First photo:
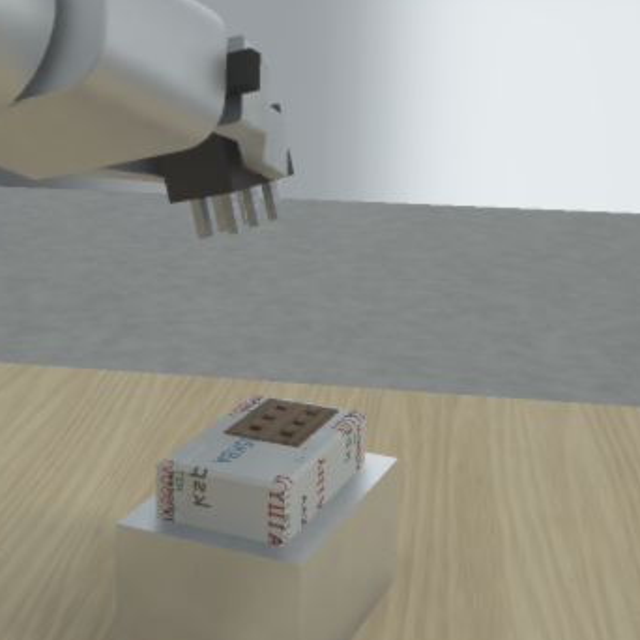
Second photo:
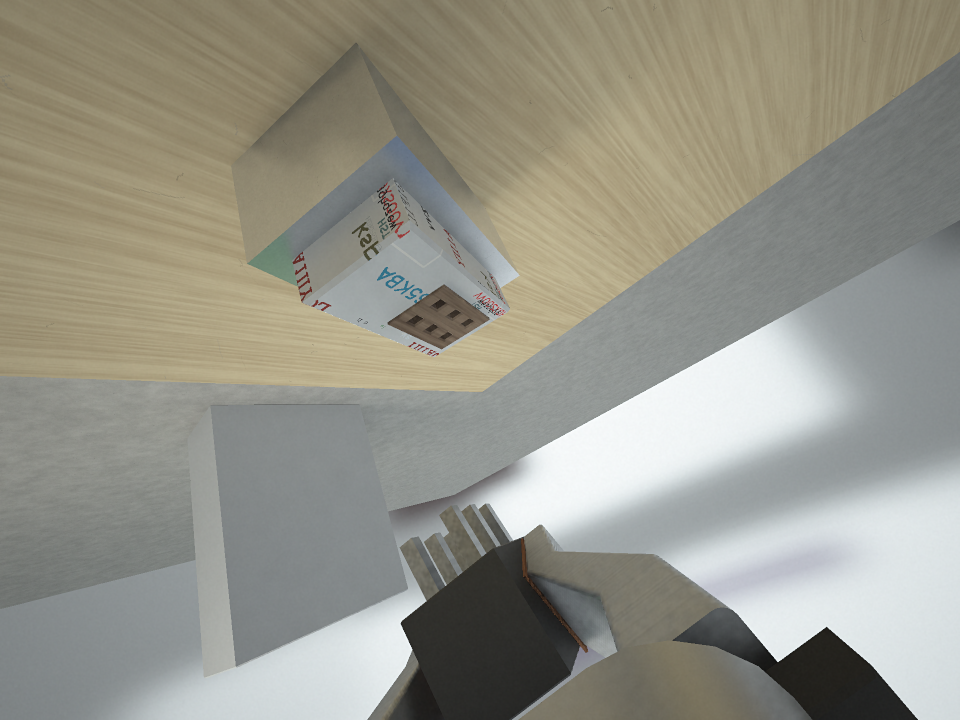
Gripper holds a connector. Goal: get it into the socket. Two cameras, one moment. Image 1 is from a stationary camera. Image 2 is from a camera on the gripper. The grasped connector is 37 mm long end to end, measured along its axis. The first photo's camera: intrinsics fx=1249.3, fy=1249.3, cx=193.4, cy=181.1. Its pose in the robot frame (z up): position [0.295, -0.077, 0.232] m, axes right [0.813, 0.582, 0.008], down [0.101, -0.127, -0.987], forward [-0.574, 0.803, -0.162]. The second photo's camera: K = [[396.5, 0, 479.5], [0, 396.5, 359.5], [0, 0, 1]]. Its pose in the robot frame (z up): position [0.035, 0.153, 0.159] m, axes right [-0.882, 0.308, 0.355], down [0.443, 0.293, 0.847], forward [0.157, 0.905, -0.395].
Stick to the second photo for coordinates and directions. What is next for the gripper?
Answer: Swing the connector's tail end 13° left and 6° away from the camera, pivoting on its leading end. Twist it 8° counterclockwise, as seen from its tail end. Shift the connector 20 mm right and 37 mm away from the camera. Then push it straight in.
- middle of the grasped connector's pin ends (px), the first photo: (241, 228)
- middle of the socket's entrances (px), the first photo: (282, 419)
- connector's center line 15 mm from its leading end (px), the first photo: (231, 183)
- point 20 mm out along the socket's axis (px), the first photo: (283, 366)
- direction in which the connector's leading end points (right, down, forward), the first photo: [0.21, 0.98, 0.04]
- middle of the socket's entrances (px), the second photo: (443, 322)
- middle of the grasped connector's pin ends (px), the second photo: (449, 522)
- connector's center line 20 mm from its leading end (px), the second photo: (493, 597)
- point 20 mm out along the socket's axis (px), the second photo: (458, 361)
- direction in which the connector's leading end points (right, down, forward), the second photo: [-0.55, -0.70, 0.45]
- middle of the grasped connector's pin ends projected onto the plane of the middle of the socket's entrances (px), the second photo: (373, 287)
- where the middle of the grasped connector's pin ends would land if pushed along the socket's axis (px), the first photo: (238, 459)
